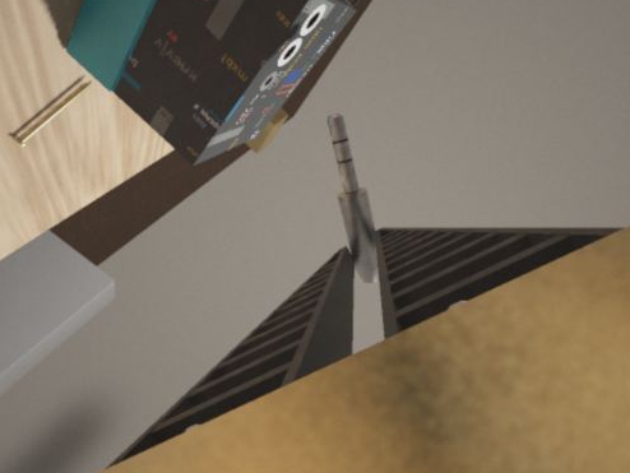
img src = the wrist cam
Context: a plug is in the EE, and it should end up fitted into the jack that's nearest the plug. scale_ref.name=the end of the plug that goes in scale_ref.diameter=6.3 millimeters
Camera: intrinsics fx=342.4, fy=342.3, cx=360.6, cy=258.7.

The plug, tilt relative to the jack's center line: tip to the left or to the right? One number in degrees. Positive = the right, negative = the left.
31
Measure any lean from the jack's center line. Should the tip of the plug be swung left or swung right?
It should be swung left.
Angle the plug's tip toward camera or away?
away
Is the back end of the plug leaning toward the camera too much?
No
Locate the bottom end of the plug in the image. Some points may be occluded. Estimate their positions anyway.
x=334, y=114
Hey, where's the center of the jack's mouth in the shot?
x=289, y=52
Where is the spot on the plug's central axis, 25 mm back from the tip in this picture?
x=349, y=180
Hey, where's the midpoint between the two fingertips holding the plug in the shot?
x=364, y=245
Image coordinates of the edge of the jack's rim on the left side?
x=283, y=59
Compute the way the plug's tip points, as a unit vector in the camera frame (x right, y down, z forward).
[-0.21, -0.89, -0.41]
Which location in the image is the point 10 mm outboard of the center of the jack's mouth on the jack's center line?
x=309, y=75
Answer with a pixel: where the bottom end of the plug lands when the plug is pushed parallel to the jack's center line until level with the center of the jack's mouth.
x=282, y=57
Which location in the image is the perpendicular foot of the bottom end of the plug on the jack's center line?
x=340, y=109
